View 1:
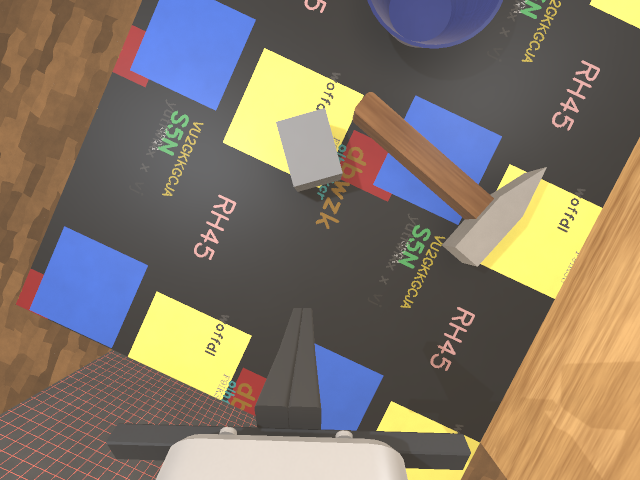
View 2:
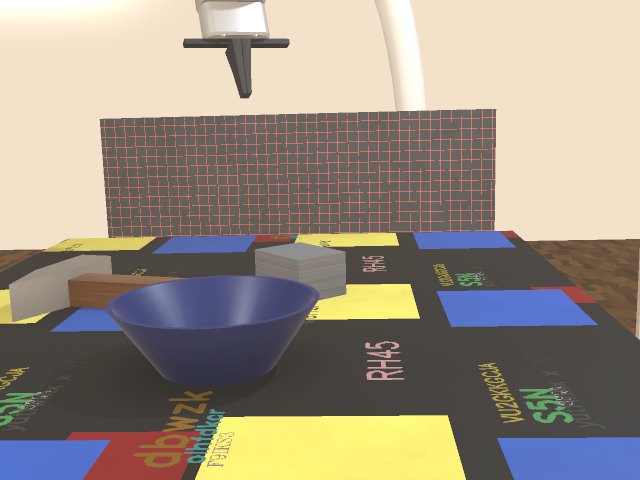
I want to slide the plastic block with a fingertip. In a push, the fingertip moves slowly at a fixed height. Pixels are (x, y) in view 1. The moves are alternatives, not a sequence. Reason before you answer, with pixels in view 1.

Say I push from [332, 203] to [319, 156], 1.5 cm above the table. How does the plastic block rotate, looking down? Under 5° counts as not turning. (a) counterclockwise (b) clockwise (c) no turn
Center of mass: [310, 152]
Looking along the push, its line passes 0.9 cm right of the center of mass.
Pushing on the right turns it counterclockwise.
Answer: a

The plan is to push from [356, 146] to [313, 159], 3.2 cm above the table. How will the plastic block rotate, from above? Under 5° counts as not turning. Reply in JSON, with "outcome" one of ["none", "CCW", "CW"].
Center of mass: [310, 152]
Looking along the push, its line passes 1.1 cm left of the center of mass.
Pushing on the left turns it clockwise.
Answer: {"outcome": "CW"}
